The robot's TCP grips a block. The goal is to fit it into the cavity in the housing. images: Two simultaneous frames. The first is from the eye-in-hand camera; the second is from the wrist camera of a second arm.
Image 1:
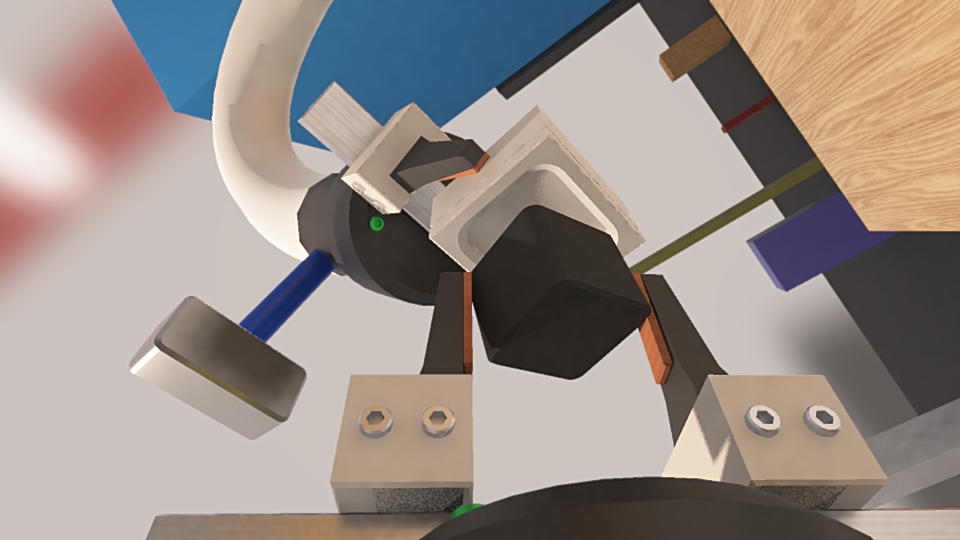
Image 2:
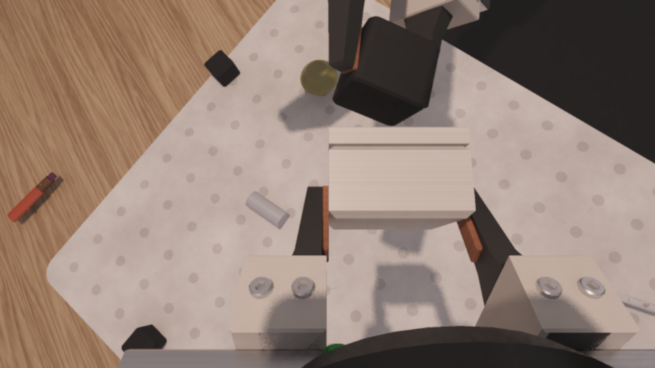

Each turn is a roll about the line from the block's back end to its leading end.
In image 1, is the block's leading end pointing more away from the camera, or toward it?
Away
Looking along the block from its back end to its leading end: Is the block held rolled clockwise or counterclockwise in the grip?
Clockwise
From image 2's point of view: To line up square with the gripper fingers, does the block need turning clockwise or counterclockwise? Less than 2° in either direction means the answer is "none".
Clockwise
